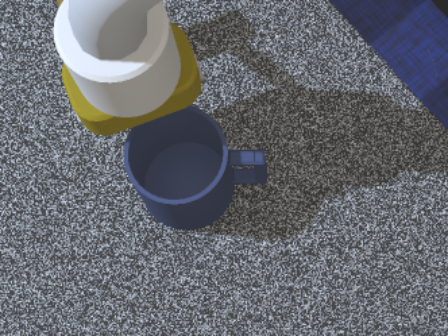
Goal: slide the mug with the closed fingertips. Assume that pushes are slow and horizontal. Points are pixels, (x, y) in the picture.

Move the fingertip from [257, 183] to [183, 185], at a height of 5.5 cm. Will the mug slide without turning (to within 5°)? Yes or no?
No
